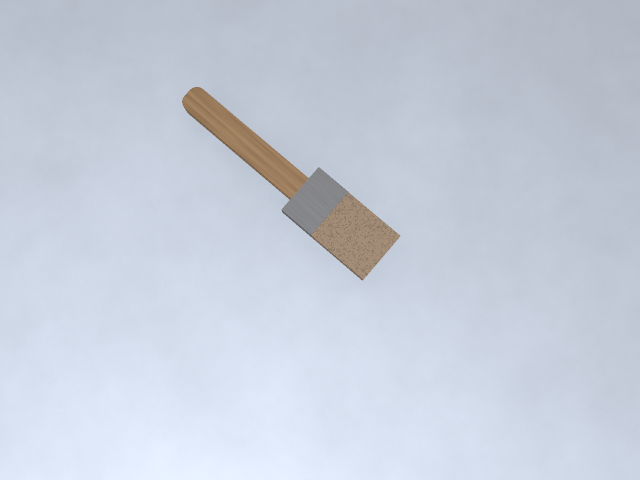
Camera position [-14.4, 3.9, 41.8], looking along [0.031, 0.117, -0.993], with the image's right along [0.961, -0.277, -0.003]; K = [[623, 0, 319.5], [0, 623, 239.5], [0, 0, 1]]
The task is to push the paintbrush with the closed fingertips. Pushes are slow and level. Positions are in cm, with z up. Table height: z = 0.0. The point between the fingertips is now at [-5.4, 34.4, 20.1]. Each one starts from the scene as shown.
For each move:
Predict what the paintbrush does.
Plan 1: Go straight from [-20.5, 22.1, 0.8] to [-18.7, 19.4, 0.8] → It slides along with almost no turn.
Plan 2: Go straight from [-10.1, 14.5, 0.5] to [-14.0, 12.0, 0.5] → It slides, and turns clockwise by about 10° (seen from above).
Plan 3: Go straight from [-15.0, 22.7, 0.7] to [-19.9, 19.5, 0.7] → It slides, and turns counterclockwise by about 15° (seen from above).
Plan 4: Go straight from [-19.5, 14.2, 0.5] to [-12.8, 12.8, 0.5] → It slides, and turns clockwise by about 10° (seen from above).
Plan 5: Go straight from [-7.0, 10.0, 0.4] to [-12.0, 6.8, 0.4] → It slides, and turns clockwise by about 25° (seen from above).
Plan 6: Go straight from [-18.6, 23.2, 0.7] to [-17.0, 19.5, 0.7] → It slides along with almost no turn.
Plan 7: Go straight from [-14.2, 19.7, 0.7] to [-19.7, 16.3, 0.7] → It slides, and turns counterclockwise by about 25° (seen from above).
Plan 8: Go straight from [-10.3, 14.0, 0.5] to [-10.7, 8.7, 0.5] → It slides, and turns clockwise by about 15° (seen from above).
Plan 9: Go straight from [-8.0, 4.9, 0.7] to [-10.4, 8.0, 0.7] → It slides along with almost no turn.
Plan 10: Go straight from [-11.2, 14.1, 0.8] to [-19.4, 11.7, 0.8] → It slides, and turns counterclockwise by about 20° (seen from above).
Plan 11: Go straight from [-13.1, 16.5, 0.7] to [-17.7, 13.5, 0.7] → It slides, and turns counterclockwise by about 30° (seen from above).
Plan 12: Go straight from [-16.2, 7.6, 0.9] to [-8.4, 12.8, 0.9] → It slides, and turns counterclockwise by about 40° (seen from above).
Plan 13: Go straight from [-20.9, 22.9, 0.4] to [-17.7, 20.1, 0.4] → It slides along with almost no turn.
